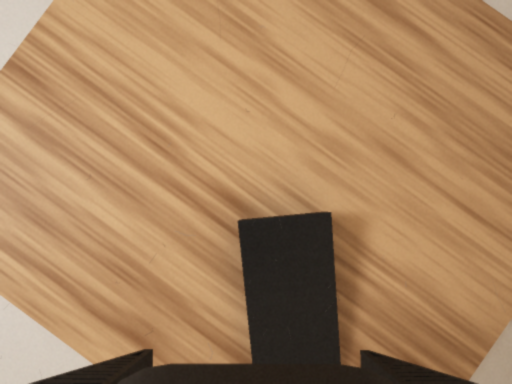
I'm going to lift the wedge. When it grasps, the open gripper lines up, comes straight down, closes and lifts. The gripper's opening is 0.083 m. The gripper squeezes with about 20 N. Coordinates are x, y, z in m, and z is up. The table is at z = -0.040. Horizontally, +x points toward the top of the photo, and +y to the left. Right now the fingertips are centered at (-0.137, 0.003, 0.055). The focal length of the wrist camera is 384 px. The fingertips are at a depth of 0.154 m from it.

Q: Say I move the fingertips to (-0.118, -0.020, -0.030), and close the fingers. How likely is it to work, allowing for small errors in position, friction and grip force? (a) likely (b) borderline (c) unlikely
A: a

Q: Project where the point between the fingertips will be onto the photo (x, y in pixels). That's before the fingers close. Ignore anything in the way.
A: (293, 275)

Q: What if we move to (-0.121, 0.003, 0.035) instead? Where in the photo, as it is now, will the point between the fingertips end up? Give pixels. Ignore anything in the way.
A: (256, 309)

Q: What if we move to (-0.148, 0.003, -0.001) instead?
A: (256, 341)

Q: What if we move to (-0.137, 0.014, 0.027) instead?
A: (232, 338)

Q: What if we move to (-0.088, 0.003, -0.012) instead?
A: (256, 229)

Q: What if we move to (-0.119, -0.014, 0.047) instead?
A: (296, 313)

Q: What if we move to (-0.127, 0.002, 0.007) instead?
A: (259, 306)
